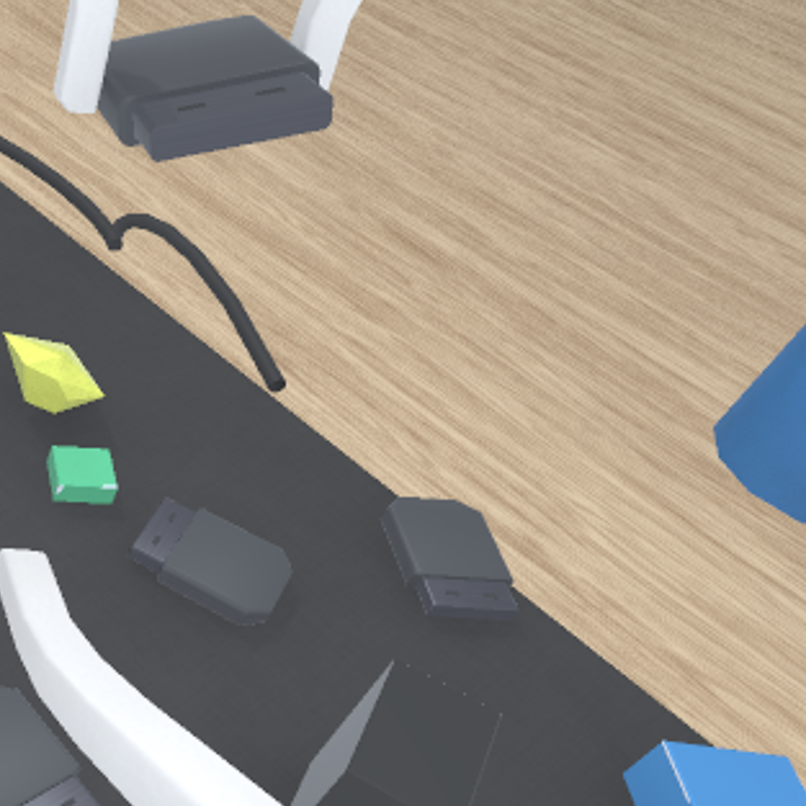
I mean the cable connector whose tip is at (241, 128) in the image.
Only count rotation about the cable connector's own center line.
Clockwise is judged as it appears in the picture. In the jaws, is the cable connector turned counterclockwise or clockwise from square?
Counterclockwise

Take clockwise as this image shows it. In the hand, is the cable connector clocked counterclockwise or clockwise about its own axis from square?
Counterclockwise
